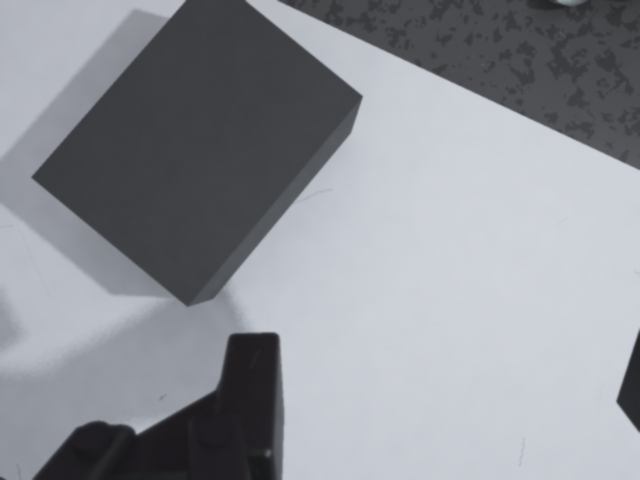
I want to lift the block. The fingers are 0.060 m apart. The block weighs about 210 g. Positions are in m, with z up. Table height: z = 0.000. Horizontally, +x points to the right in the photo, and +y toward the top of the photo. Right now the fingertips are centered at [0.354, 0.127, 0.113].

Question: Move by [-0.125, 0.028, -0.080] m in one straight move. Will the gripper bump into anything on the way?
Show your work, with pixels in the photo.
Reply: Path of the gripper's tip: [456, 368] to [0, 235]
Height above the table: 0.113 m to 0.033 m
After 0.123 m, a finger hits the block at [181, 272].
Answer: Yes

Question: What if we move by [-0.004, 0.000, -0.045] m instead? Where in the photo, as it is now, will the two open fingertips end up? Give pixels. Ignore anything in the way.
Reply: [274, 340] and [504, 332]

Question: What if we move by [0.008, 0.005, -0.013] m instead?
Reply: [325, 337] and [623, 327]
